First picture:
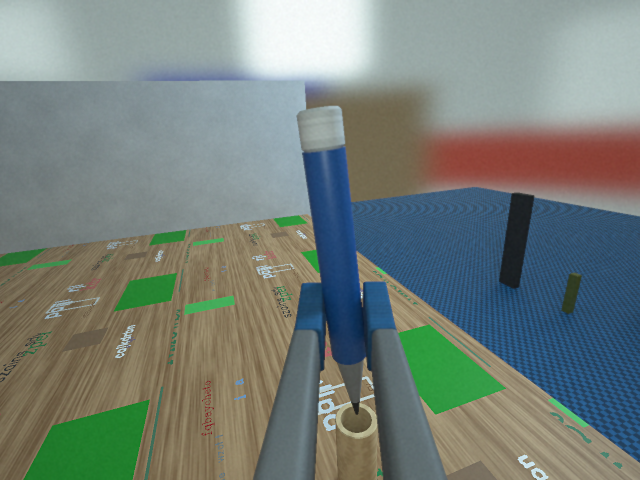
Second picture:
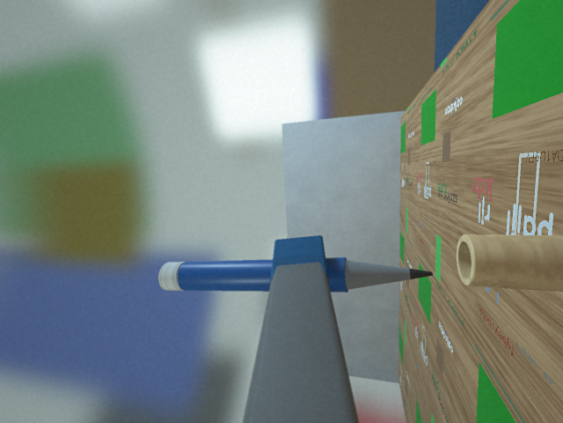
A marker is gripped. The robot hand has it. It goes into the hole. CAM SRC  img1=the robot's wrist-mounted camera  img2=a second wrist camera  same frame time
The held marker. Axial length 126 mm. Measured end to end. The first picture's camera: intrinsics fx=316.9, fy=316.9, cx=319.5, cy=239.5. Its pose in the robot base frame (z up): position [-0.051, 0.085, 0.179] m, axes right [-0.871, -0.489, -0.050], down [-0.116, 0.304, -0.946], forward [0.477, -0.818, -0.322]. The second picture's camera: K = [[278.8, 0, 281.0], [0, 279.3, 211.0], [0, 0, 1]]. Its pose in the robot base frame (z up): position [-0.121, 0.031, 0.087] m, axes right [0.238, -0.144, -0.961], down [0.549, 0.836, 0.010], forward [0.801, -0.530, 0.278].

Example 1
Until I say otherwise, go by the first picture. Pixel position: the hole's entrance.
(356, 419)
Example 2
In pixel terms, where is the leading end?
(356, 413)
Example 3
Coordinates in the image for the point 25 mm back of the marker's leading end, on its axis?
(351, 367)
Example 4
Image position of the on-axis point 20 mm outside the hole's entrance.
(355, 385)
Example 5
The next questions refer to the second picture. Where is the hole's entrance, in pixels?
(464, 260)
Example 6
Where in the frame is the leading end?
(432, 273)
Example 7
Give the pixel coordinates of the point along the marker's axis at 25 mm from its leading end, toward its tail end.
(364, 274)
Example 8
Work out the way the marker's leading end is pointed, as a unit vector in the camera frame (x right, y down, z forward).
[0.94, -0.08, -0.32]
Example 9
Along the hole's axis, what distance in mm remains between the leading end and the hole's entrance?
13 mm
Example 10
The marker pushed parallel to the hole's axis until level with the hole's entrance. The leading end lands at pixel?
(471, 275)
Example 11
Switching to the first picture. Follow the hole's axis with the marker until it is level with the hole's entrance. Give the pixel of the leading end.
(357, 435)
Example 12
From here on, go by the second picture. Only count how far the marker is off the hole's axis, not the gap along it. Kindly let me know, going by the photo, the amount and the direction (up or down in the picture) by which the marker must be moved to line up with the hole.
Up, 6 mm
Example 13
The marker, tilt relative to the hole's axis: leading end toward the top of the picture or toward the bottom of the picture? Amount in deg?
Up, 4 degrees
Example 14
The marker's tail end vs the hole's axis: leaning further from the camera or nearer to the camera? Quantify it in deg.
Further, 3 degrees
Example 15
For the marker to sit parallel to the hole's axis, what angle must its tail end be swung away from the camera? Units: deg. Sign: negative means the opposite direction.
-3
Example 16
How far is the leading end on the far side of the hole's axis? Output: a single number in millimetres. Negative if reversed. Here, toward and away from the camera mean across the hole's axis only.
-7
